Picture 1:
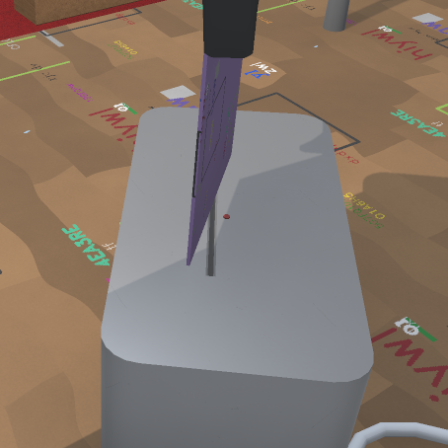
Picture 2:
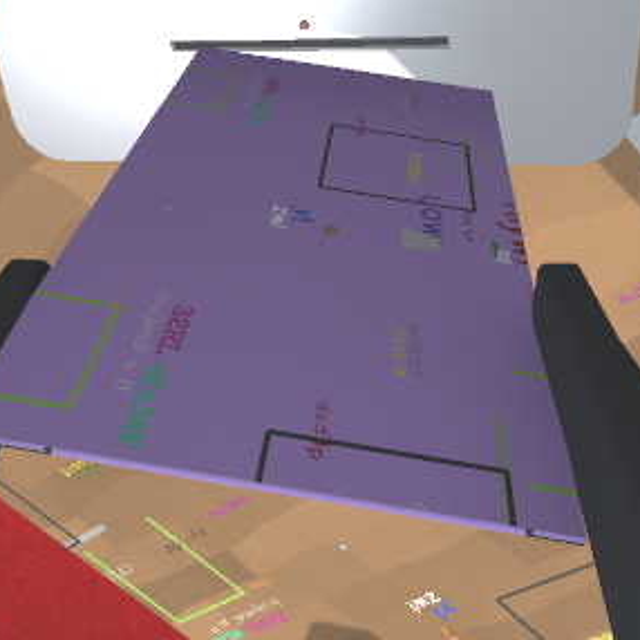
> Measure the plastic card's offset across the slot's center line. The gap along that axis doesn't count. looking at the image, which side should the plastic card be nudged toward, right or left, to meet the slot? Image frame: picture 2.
left

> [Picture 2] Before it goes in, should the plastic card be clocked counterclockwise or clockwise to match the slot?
counterclockwise

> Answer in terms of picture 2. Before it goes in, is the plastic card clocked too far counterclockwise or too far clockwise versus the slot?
clockwise

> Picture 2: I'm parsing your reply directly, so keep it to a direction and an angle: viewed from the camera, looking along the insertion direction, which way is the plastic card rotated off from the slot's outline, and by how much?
clockwise 11°

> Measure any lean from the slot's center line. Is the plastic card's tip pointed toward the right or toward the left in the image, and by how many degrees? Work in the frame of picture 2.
Toward the left, 2°

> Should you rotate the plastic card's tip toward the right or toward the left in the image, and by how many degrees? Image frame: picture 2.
Toward the right, 2°

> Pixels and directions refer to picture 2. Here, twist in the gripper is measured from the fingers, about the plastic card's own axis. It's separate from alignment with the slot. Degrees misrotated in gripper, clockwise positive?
+8°

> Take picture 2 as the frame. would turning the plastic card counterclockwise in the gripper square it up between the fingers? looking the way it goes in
yes
